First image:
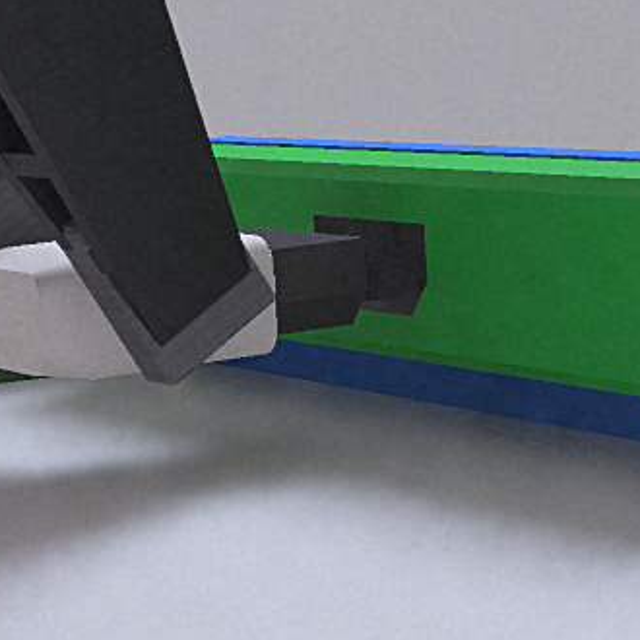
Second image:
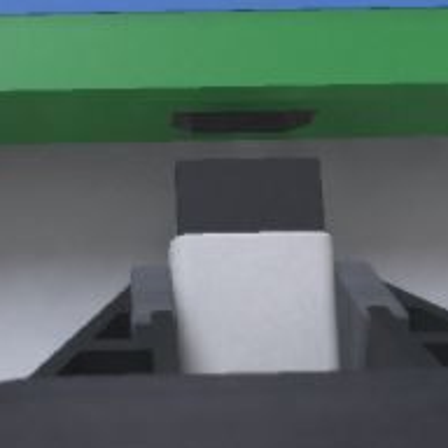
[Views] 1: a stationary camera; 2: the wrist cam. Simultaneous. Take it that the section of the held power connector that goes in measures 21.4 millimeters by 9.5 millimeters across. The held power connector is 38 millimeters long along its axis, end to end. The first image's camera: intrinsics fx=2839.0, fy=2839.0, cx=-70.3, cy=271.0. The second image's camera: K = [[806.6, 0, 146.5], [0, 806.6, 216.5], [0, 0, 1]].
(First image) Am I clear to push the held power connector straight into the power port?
Yes. It's lined up and straight, so push it straight in.
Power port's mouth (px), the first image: (369, 265)
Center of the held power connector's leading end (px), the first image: (314, 275)
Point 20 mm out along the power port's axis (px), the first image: (211, 286)
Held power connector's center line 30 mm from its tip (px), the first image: (70, 308)
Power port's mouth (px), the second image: (242, 122)
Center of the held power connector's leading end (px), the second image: (244, 167)
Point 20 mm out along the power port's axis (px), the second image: (248, 247)
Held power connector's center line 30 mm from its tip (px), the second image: (254, 363)
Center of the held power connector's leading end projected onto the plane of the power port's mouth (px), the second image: (241, 123)
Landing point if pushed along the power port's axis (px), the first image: (369, 268)
